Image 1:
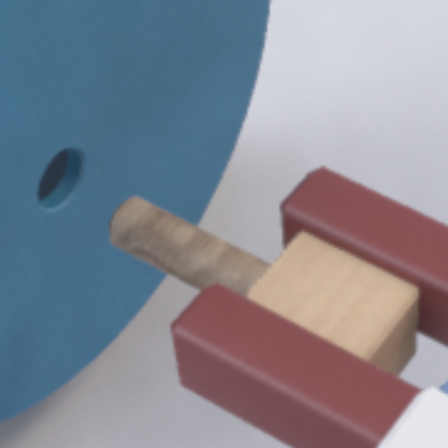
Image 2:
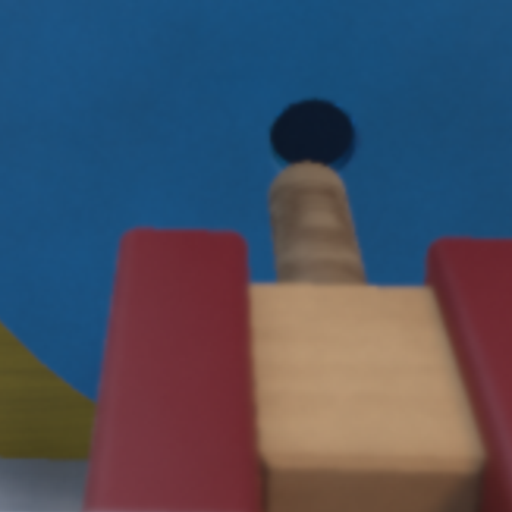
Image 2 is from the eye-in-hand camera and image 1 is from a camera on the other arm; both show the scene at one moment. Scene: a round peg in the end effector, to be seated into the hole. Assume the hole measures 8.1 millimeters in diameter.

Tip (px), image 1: (120, 218)
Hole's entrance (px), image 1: (62, 179)
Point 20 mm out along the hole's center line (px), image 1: (191, 246)
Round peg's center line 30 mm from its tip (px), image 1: (330, 326)
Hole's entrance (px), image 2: (313, 142)
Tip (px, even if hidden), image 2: (306, 192)
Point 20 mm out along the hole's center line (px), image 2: (334, 262)
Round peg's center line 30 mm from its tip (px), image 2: (349, 447)
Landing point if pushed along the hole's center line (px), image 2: (297, 134)
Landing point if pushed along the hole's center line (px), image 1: (53, 183)
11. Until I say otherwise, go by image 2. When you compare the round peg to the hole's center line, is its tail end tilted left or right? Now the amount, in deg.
Right, 1°
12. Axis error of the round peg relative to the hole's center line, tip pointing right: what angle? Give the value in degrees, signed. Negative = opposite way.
-1
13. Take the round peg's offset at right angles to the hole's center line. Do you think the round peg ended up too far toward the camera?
Yes
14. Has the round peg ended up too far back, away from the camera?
No
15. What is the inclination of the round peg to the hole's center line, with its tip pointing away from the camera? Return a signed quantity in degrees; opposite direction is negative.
0
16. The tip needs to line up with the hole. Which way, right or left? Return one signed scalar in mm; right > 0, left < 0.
1
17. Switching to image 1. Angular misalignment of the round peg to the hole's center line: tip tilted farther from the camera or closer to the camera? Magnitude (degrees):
Closer, 1°
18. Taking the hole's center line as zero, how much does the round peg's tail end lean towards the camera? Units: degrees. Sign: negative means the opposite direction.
-1
